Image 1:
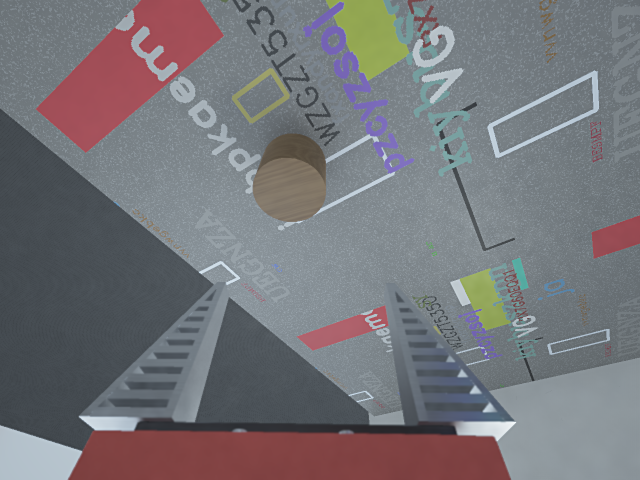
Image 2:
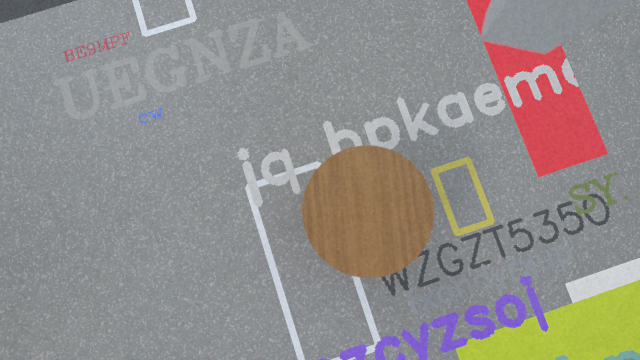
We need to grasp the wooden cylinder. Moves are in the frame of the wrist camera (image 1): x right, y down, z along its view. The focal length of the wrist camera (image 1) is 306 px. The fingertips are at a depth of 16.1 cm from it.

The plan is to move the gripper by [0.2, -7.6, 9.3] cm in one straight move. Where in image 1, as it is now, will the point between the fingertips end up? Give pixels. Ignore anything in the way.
[313, 179]

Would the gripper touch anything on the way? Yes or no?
Yes

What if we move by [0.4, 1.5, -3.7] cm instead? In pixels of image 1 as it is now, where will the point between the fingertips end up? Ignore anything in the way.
[311, 341]

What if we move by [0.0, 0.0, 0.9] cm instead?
[306, 286]

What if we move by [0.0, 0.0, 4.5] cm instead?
[309, 278]

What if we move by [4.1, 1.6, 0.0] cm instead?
[382, 320]

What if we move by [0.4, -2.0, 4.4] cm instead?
[315, 249]

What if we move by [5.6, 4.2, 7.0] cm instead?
[384, 329]

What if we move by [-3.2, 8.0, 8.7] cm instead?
[271, 370]

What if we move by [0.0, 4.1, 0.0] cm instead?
[305, 366]
